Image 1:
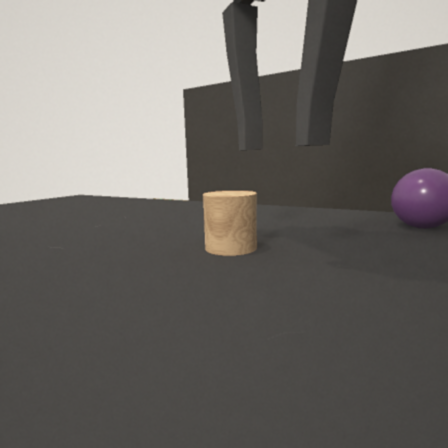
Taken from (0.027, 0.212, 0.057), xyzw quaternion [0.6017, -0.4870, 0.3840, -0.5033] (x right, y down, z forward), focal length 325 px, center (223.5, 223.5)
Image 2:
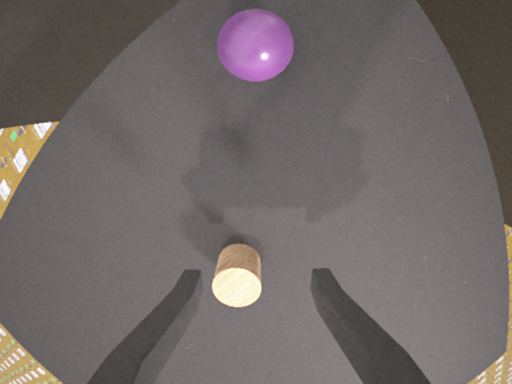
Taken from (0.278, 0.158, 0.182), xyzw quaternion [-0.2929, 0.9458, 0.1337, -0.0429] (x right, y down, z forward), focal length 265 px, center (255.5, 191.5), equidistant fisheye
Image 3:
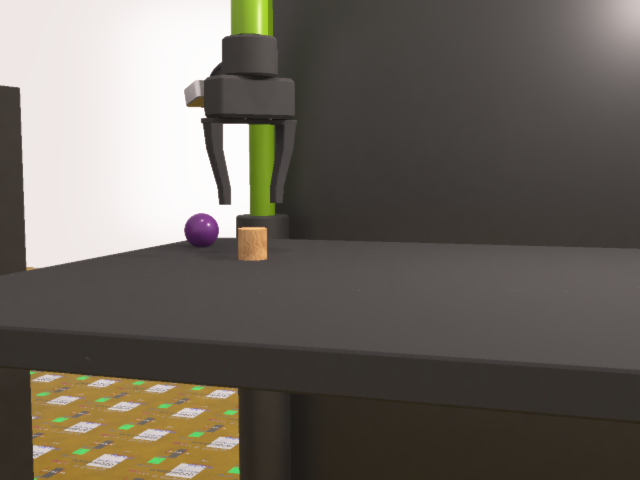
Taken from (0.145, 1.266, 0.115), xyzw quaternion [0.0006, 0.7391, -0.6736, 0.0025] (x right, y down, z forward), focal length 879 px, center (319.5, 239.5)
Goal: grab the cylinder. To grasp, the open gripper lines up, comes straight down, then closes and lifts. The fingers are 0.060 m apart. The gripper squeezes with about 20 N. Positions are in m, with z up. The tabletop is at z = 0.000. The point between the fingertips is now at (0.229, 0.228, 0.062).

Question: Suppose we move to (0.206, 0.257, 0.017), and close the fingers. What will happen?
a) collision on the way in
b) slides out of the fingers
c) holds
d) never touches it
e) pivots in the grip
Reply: a
